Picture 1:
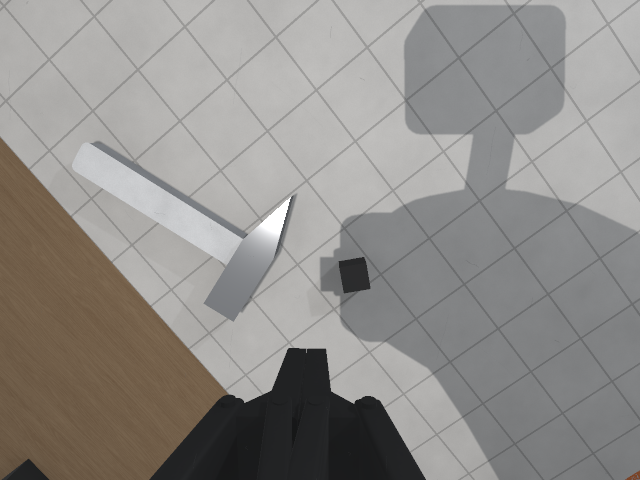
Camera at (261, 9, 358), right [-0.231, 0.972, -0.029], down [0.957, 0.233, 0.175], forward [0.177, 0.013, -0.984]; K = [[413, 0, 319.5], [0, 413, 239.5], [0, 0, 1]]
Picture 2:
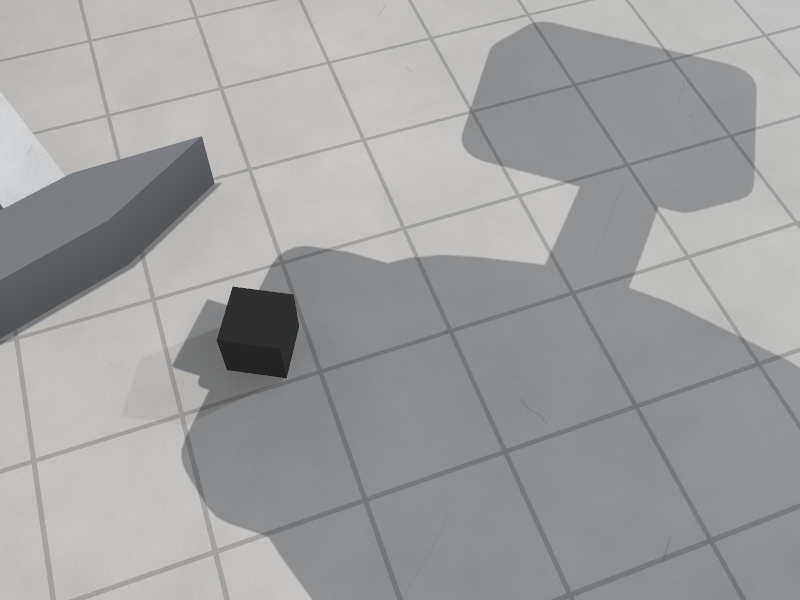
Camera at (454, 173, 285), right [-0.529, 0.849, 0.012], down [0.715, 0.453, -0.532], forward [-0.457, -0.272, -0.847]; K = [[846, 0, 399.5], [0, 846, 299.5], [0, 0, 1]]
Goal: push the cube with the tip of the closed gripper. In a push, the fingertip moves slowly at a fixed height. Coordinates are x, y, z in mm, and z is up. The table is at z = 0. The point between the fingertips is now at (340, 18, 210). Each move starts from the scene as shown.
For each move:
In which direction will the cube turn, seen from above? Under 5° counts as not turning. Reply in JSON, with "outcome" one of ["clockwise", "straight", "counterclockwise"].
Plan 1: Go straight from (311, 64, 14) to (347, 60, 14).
{"outcome": "clockwise"}
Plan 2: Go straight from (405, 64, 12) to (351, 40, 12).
{"outcome": "clockwise"}
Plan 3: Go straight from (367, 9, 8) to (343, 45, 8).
{"outcome": "clockwise"}
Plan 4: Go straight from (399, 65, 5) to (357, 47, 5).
{"outcome": "clockwise"}
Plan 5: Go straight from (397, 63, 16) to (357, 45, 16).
{"outcome": "clockwise"}
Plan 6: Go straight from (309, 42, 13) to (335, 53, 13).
{"outcome": "clockwise"}
